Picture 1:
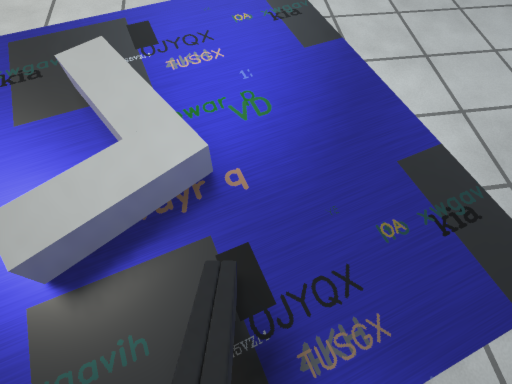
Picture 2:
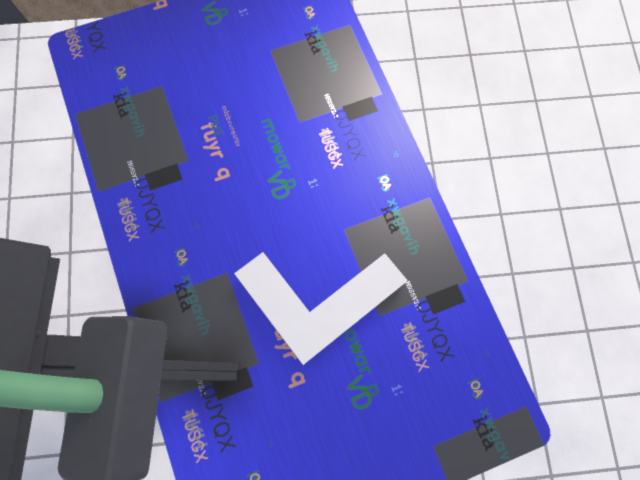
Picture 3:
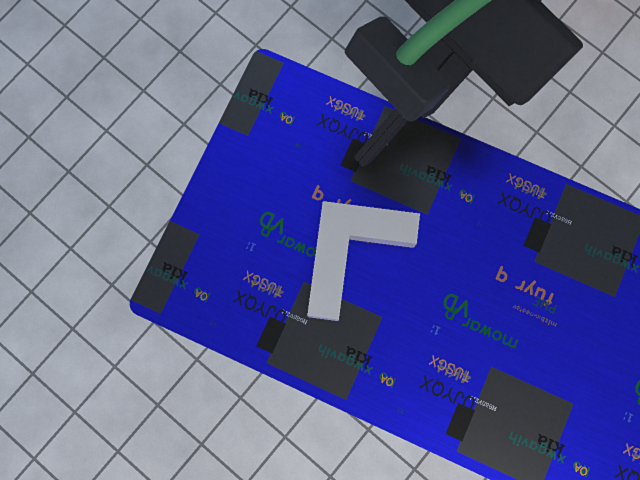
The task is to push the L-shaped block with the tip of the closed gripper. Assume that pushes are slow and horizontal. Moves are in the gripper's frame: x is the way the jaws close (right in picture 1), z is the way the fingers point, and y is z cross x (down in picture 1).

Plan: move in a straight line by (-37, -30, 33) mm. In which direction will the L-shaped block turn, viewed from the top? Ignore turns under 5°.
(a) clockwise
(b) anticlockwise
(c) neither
c
